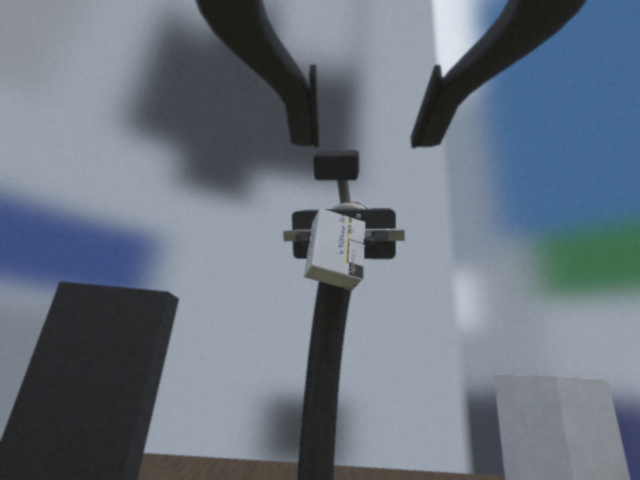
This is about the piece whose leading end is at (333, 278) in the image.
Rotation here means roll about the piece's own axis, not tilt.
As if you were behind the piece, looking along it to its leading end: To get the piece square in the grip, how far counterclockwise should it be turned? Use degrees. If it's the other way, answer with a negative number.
-26.7

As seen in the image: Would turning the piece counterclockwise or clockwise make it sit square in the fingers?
counterclockwise

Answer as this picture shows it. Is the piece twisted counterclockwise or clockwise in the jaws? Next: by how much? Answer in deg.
clockwise, 26.7°
